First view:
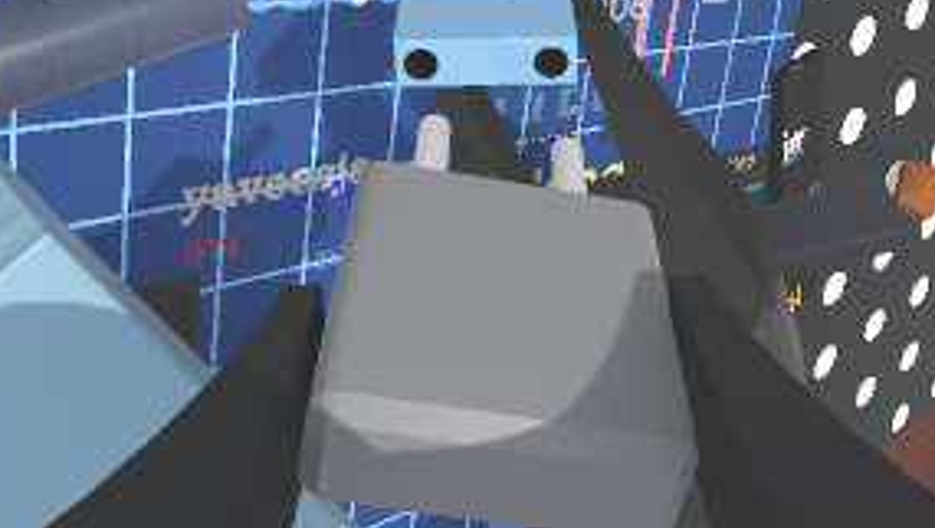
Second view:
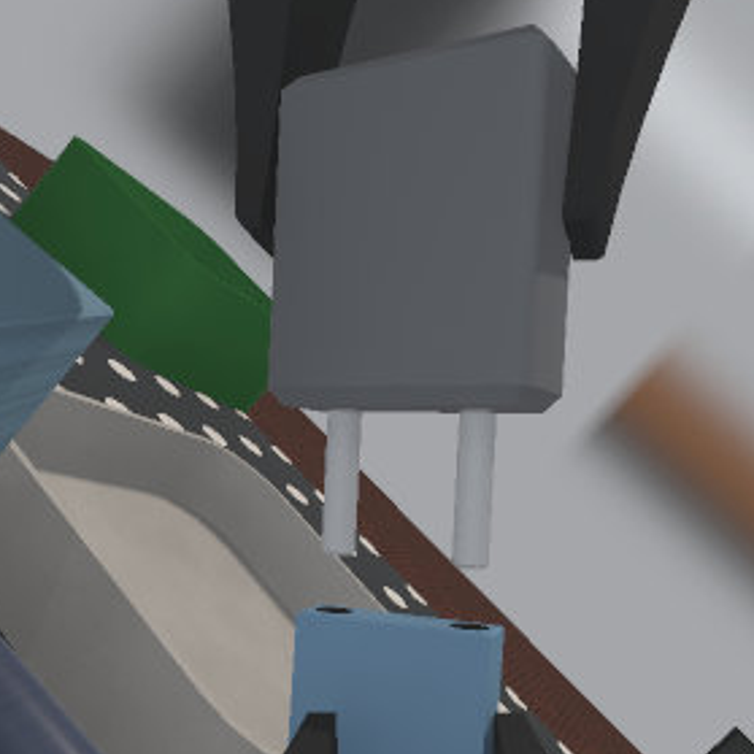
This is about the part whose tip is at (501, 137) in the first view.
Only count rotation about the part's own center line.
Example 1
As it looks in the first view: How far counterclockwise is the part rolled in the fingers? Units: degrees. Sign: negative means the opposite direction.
-12

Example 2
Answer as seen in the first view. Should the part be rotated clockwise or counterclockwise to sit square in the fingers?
Counterclockwise

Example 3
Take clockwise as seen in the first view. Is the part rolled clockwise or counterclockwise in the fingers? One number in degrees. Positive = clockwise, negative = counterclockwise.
+12
